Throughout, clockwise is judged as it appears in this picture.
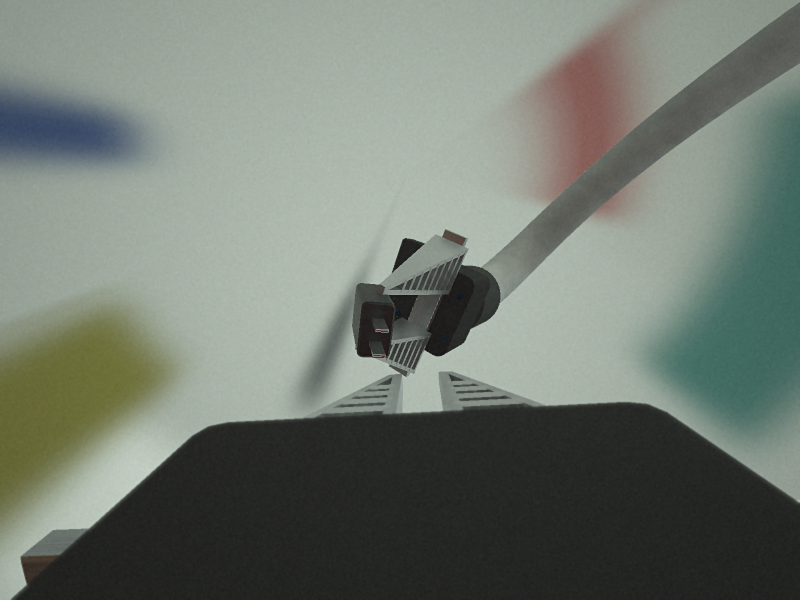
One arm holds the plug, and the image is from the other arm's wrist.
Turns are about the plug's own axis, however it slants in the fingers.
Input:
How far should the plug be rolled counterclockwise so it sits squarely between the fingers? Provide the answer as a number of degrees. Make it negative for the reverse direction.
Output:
-13

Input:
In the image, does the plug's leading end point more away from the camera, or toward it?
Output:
Toward

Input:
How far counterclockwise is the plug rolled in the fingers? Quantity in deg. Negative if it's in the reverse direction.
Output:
+13
